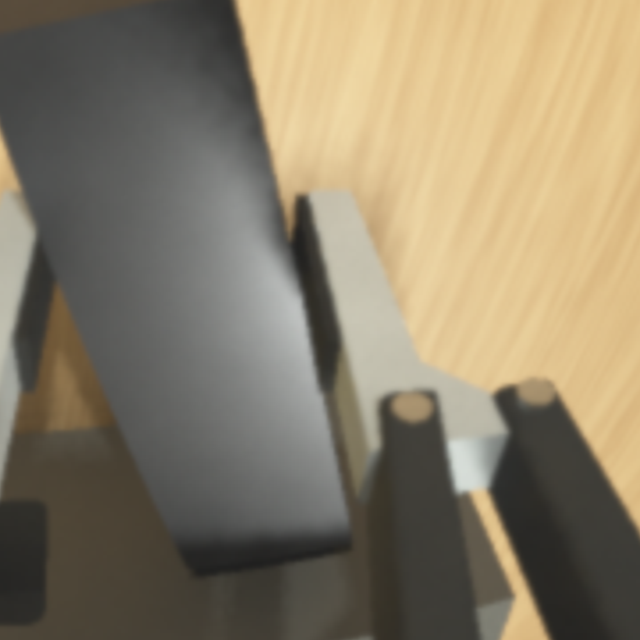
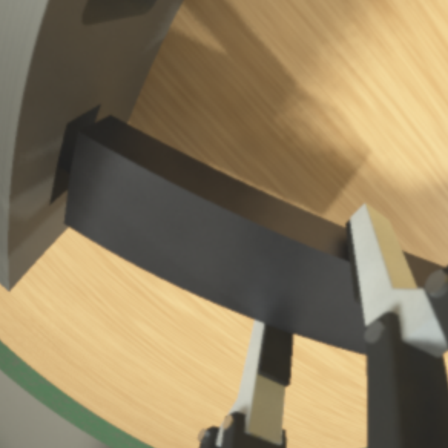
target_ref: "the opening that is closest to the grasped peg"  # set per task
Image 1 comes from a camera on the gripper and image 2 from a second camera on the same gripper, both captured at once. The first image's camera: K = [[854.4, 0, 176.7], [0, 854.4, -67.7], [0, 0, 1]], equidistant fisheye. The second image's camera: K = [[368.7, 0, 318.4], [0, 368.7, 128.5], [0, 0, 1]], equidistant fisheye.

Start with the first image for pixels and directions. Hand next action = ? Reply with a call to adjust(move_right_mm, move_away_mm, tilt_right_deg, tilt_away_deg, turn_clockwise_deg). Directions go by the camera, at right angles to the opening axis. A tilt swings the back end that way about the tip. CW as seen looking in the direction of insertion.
adjust(-0.2, 1.7, 7, 0, -5)

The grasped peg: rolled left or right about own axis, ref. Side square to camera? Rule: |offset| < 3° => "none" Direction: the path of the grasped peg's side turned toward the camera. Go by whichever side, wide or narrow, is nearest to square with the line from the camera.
Left
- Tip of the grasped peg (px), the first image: (266, 524)
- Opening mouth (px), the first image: (266, 533)
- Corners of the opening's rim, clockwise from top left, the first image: (183, 514), (335, 488), (353, 551), (191, 578)
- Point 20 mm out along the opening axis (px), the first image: (261, 484)
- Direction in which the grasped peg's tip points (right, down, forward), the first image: [0.23, 0.93, 0.28]
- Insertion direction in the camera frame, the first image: [0.12, 0.95, 0.28]
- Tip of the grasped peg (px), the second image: (85, 169)
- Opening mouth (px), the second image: (72, 155)
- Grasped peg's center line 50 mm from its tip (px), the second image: (224, 242)
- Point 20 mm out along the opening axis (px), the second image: (120, 190)
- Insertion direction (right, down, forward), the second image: [-0.84, -0.52, -0.16]
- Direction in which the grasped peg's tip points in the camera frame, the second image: [-0.89, -0.43, -0.12]
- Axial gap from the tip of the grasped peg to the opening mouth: 7 mm
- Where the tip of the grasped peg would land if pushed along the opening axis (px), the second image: (69, 158)
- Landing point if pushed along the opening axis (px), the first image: (267, 540)
